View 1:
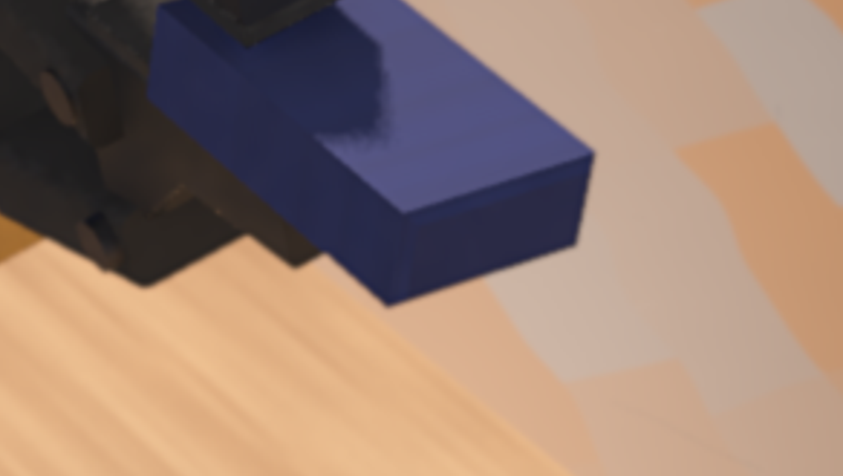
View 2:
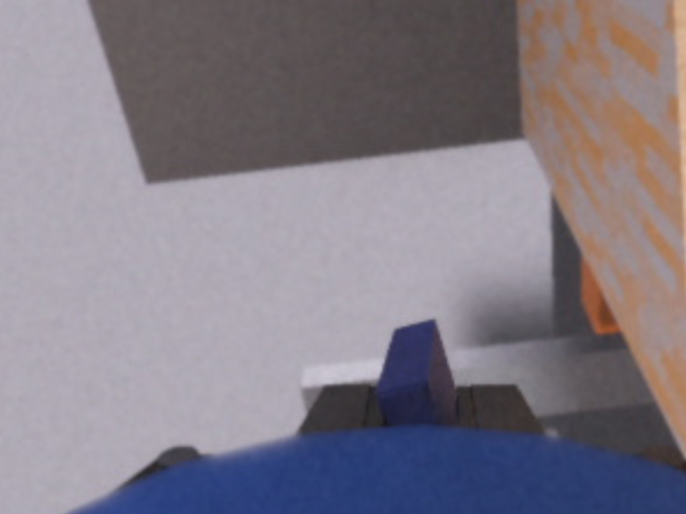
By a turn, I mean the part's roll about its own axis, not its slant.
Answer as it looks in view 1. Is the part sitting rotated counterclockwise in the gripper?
No
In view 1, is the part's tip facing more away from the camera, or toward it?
Toward
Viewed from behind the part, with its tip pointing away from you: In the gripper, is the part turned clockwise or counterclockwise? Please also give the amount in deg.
16° counterclockwise
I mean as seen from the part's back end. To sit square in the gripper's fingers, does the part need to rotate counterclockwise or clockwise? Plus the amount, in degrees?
16° clockwise
